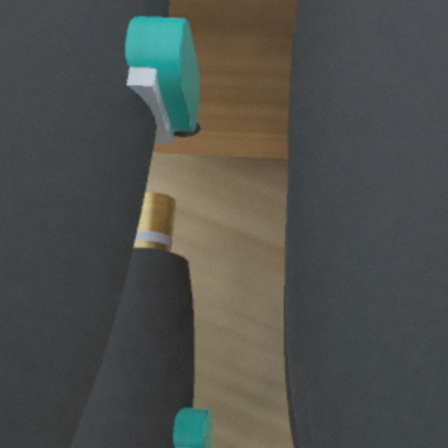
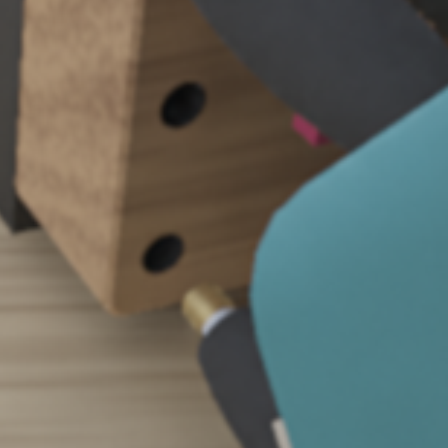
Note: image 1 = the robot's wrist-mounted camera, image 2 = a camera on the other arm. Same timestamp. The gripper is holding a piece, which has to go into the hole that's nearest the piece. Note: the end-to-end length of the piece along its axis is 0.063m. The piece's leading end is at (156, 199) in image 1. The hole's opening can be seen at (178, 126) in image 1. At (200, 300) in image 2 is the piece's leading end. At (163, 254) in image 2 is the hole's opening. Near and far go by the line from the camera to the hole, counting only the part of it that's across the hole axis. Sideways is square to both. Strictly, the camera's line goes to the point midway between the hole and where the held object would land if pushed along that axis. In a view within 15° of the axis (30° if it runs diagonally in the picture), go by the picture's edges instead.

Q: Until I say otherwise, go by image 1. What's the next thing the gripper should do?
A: Shift the piece 0.20 cm right and 0.16 cm to the far side. Then guide it straight in.
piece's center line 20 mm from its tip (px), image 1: (140, 325)
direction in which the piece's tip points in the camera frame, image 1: [0.03, -0.92, 0.38]
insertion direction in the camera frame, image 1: [0.03, -0.92, 0.38]
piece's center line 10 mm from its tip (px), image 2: (234, 341)
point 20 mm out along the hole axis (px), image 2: (226, 331)
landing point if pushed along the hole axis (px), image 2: (155, 245)
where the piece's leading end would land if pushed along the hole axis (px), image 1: (166, 119)
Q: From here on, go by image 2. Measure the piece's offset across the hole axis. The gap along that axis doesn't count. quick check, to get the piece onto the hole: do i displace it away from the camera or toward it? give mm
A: away from the camera, 2.6 mm
